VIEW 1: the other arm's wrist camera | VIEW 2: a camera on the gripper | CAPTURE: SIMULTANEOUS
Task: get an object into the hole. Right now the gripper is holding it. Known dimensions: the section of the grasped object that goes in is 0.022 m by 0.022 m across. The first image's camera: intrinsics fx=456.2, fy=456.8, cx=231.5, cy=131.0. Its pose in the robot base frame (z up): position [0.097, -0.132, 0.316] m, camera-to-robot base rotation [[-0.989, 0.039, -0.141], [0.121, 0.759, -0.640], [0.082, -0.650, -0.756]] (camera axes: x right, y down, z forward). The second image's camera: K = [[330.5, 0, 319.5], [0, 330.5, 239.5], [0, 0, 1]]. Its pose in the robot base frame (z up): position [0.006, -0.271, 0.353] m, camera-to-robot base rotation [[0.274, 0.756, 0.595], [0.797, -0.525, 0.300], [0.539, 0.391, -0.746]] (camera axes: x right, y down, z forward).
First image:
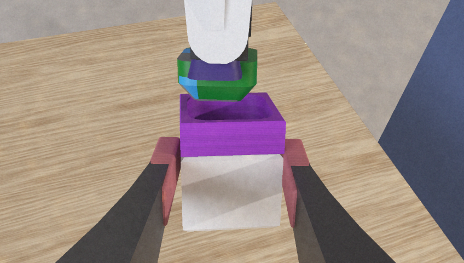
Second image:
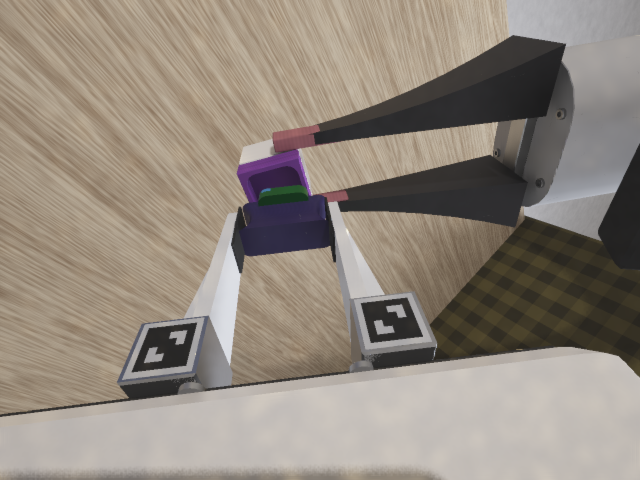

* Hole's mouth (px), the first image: [228, 106]
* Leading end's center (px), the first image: [219, 94]
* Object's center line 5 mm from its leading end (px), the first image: [219, 77]
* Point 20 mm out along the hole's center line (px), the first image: [229, 40]
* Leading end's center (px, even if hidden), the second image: [285, 202]
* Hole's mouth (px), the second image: [277, 193]
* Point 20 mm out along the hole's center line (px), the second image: [277, 215]
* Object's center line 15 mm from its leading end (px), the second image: [285, 219]
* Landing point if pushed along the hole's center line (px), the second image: [285, 197]
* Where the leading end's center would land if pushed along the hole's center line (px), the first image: [218, 109]
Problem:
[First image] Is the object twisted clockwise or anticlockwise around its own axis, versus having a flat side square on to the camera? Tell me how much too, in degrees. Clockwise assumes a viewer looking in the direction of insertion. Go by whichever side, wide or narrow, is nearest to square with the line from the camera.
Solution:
4 degrees clockwise
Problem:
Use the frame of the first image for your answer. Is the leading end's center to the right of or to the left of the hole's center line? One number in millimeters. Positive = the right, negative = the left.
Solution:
-2.8
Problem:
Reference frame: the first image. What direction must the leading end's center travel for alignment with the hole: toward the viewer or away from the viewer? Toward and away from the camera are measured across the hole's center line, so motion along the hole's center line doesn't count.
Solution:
Away
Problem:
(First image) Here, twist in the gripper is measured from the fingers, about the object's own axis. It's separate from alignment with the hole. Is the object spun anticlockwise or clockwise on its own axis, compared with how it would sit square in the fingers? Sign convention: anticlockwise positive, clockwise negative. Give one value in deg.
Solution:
1
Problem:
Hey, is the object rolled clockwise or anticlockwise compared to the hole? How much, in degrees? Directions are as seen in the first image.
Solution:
9 degrees clockwise
